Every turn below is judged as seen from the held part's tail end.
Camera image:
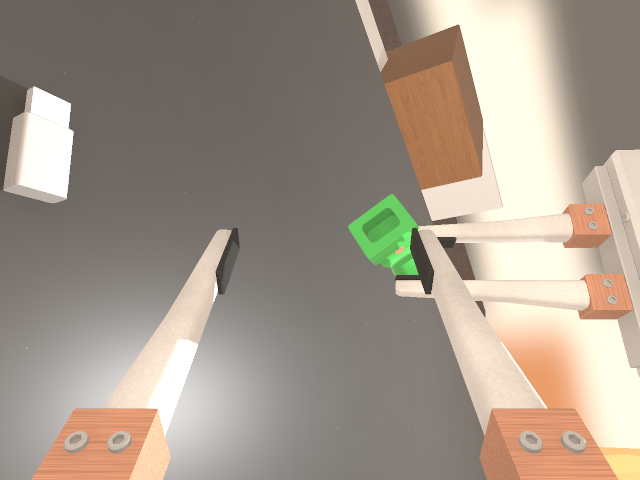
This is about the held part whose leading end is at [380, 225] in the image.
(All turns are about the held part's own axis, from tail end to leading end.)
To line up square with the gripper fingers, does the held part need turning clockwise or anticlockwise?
Anticlockwise
